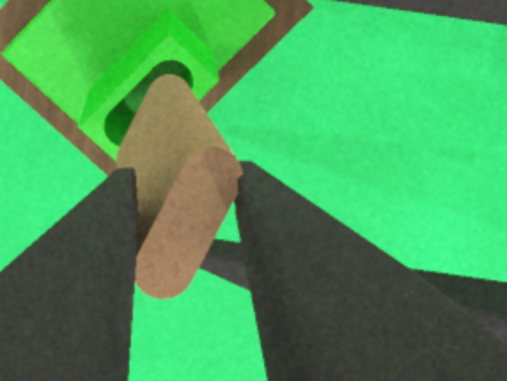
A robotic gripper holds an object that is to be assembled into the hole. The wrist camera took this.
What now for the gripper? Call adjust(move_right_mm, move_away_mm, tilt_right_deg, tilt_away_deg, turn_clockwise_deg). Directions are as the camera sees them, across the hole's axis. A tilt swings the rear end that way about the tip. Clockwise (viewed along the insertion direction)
adjust(-1.6, 1.6, -5, 5, 17)
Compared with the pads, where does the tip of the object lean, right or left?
left
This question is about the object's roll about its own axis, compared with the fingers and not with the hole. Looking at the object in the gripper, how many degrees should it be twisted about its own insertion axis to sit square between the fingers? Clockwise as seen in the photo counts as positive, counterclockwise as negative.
-30°
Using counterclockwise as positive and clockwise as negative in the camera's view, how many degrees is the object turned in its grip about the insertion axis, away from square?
-30°
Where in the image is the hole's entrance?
(148, 104)
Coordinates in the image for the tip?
(153, 126)
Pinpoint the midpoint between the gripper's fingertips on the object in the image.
(185, 190)
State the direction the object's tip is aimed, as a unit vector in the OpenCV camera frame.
[-0.11, -0.17, 0.98]
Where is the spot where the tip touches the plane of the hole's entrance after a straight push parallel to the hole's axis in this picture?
(153, 99)
